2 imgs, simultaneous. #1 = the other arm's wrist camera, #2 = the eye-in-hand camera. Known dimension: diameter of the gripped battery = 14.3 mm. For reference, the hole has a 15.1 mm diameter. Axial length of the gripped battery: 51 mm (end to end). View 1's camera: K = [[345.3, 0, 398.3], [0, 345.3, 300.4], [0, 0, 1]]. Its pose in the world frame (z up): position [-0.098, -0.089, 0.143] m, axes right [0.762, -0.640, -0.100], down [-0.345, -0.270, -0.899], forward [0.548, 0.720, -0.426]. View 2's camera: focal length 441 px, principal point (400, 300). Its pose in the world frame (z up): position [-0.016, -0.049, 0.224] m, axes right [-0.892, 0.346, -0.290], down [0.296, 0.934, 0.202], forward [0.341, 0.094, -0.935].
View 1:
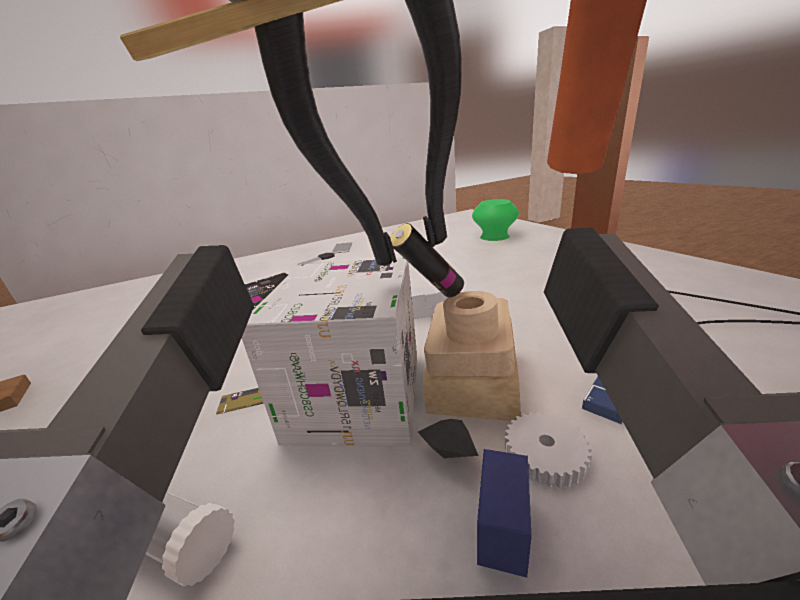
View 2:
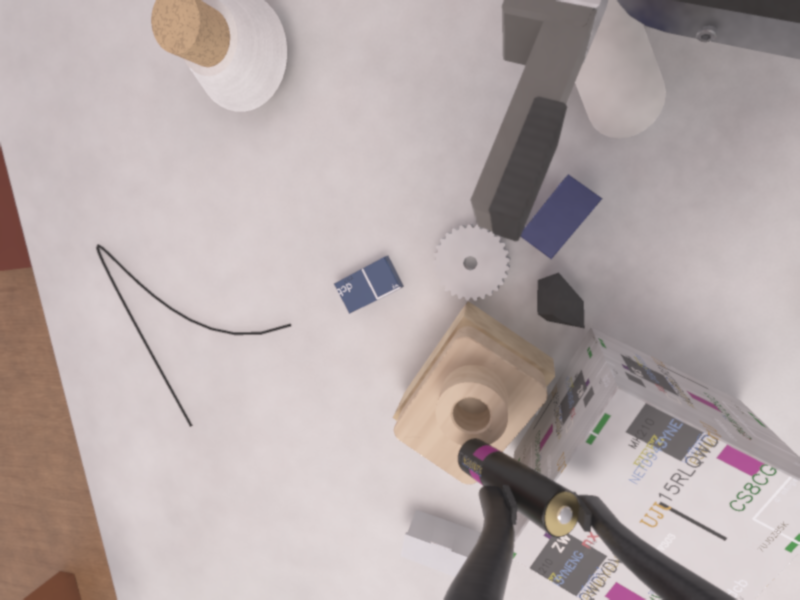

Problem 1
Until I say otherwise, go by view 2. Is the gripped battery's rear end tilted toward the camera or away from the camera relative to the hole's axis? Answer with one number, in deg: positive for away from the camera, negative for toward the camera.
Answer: -18
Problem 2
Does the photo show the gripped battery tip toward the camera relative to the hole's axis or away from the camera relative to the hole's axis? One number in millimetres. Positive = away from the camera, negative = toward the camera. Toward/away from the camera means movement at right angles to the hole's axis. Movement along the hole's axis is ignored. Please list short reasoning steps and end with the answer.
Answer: View 2: tip at (472, 455), hole at (471, 415)
View 1: tip at (453, 286), hole at (469, 301)
Let g be the gap along the axis, d the offset away from view 2's camera, and s the offset to the right in view 2
s ≈ 2.6 mm
In view 2 it looks 15.2 mm out along the axis: 0.49 g + 0.87 d - 0.01 s = 15.2
In view 1 it looks 9.5 mm out along the axis: 0.9 g + 0.4 d - 0.16 s = 9.5
Solving: g = 4.3 mm, d = 15.1 mm
Answer: 15.1
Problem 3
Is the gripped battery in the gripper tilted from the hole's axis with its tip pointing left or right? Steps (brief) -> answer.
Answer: Tip at (472, 455)
50 mm back along its center line: (562, 514)
If it were straight, that would be at (460, 554)
The difference has a component of 99.2 px right
At about 3.57 px/mm, that's 99.2 / 3.57 = 27.8 mm
Its rear end leans asin(27.8 / 50) = 34° that way, so its tip points left
Answer: left
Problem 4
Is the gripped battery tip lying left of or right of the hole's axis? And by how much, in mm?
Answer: right, 2.6 mm
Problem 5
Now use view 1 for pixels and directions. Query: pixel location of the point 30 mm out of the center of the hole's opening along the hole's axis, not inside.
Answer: (464, 248)
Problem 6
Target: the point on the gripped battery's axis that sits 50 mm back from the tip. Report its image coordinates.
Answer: (400, 234)
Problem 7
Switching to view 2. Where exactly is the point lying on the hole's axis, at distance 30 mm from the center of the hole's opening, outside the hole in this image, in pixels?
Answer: (464, 459)
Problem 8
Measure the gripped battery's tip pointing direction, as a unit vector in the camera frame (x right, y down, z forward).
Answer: [-0.38, -0.02, 0.92]
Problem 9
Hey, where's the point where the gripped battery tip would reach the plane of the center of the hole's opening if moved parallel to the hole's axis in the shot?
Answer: (473, 449)
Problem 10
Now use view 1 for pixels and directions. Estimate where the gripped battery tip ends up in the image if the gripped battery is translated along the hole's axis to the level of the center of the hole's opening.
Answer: (454, 293)
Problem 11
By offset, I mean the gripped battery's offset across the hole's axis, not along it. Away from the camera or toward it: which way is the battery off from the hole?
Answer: away
